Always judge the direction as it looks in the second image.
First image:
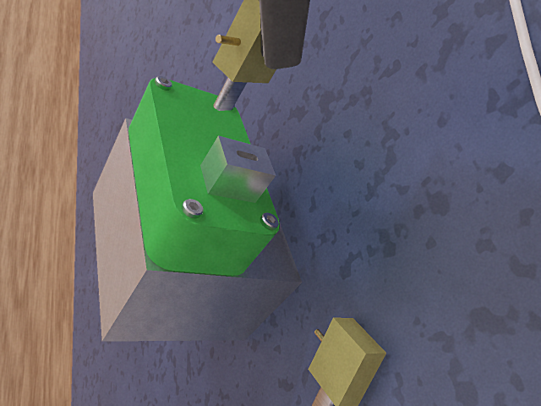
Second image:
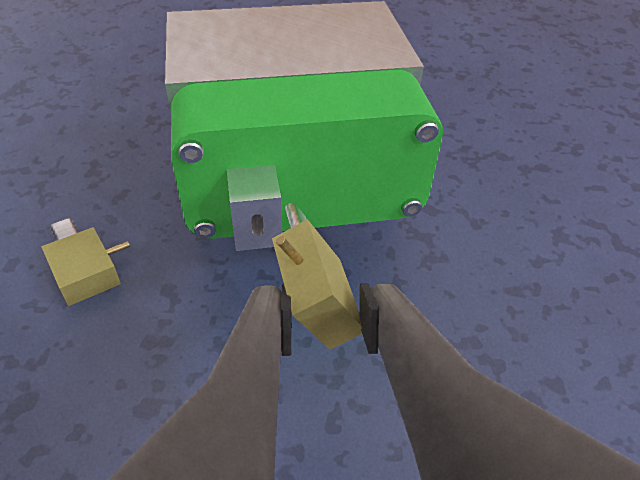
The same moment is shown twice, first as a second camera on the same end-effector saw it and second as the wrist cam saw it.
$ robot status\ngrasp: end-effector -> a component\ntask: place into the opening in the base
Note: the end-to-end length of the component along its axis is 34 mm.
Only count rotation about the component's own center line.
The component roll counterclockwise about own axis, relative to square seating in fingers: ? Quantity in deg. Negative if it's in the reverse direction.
28

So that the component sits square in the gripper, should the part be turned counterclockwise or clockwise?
clockwise
